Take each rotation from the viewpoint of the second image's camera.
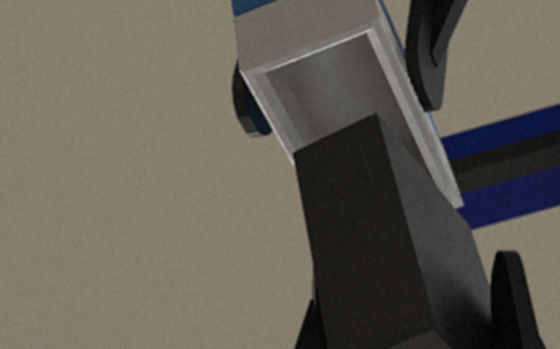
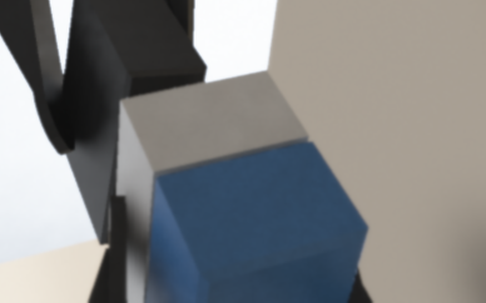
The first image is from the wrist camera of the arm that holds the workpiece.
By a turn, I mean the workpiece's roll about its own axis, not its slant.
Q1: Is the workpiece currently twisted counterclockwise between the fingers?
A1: No
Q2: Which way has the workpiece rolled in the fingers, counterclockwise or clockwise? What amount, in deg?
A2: 31 deg clockwise
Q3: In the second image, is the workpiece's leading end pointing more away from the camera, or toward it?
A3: Toward
